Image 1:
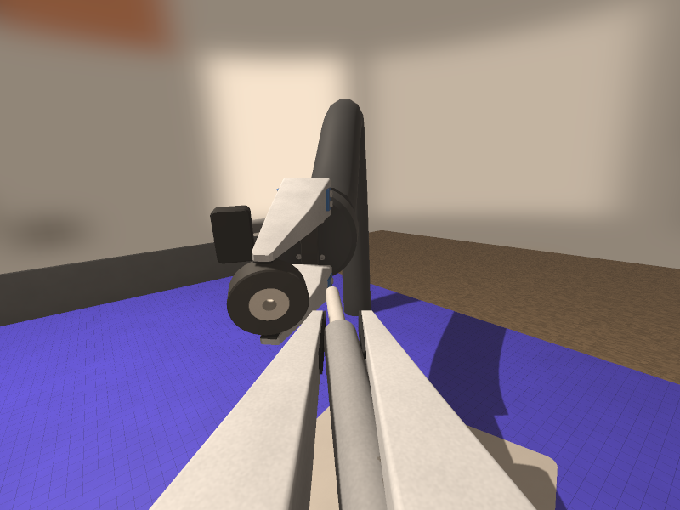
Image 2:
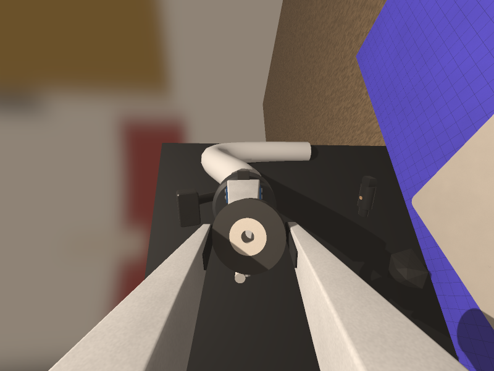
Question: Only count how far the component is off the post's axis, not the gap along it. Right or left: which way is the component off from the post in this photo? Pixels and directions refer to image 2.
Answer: It's off to the right.
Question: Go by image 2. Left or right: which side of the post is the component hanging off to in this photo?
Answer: right
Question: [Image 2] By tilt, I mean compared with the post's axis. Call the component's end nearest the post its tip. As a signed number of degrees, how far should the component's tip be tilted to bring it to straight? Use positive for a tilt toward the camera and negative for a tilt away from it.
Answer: +8°
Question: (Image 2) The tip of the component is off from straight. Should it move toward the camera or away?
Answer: toward
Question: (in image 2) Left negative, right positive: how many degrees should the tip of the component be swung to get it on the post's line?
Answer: -11°
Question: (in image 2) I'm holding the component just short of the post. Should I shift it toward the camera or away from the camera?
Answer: I should shift it away from the camera.
